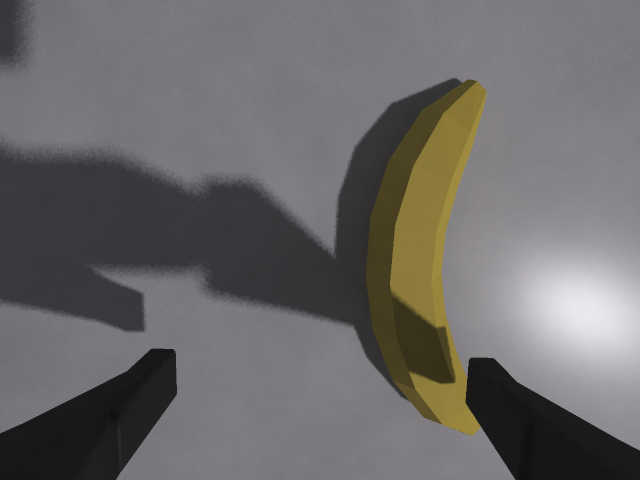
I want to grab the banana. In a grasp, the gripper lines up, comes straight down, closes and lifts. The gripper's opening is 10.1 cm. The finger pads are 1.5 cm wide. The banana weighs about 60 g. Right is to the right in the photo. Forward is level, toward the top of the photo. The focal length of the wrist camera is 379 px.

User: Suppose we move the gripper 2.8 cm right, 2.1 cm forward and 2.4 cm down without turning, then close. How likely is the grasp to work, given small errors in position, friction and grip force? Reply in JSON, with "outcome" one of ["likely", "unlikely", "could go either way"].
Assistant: {"outcome": "likely"}

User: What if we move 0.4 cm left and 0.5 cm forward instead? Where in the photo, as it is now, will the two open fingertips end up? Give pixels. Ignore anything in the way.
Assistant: (164, 357) and (455, 366)
